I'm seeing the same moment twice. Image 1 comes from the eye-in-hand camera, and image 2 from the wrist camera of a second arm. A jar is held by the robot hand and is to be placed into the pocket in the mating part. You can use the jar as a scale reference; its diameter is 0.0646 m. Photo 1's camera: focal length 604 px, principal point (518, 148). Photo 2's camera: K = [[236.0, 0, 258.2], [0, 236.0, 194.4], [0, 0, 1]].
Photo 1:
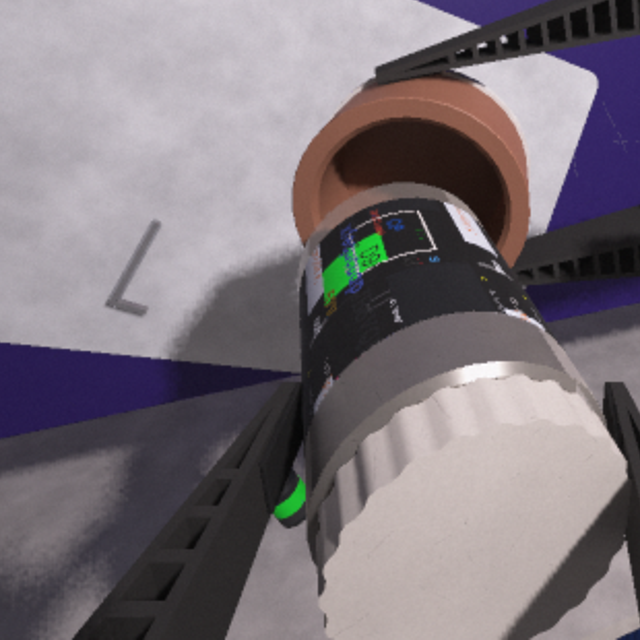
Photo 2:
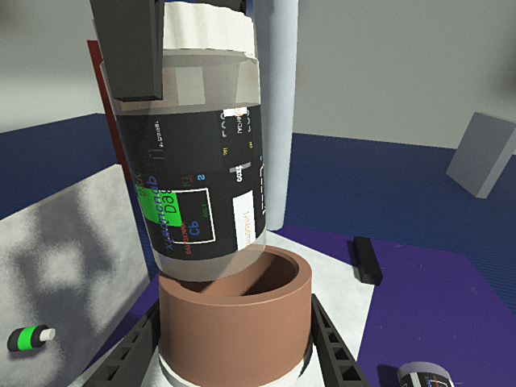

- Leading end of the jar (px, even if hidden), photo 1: (397, 266)
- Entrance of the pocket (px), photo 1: (411, 212)
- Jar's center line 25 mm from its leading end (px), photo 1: (410, 306)
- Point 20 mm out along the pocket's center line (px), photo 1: (402, 239)
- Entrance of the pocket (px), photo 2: (237, 264)
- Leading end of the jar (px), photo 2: (213, 244)
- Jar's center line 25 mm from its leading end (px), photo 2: (207, 207)
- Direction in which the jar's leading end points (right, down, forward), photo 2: [0.05, 0.91, 0.41]
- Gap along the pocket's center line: 10.0 mm
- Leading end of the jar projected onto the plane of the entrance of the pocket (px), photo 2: (213, 260)
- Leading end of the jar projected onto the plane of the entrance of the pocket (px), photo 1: (401, 252)

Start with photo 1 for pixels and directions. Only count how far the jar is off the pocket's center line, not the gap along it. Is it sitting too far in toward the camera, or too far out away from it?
Too far out away from it

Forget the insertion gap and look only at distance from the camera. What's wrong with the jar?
Too far from the camera.

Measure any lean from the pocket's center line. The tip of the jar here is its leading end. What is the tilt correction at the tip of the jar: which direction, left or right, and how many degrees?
Right, 18°

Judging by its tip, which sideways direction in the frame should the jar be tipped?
Right

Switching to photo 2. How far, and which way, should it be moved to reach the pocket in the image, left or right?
14.0 mm right

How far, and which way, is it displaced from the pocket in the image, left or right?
14.0 mm left

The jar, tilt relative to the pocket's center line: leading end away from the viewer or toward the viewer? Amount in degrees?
18° away
